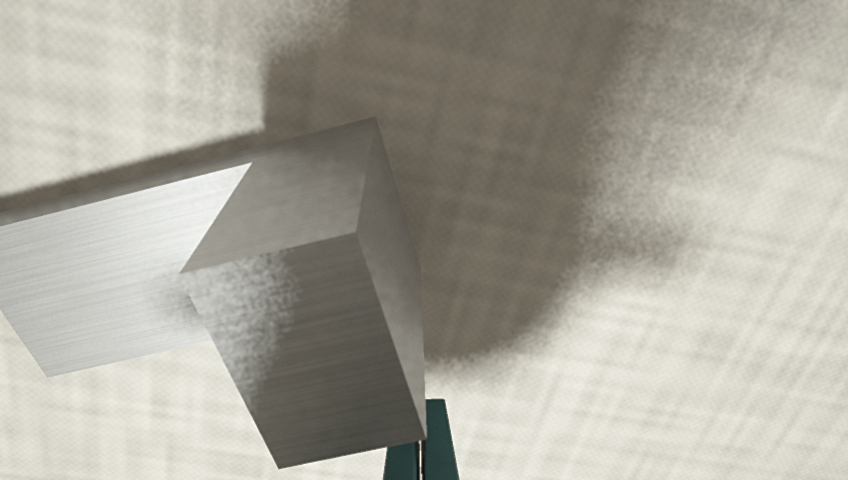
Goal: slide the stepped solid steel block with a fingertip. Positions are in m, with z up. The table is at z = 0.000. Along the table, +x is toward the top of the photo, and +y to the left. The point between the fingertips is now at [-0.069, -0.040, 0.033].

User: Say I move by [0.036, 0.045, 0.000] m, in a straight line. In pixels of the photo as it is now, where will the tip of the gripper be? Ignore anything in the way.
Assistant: [203, 308]

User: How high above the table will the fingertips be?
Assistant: 0.033 m

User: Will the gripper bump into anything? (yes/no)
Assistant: yes

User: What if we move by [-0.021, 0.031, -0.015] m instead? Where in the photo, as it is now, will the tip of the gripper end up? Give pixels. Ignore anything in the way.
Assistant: [306, 449]

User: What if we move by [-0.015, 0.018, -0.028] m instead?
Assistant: [354, 400]
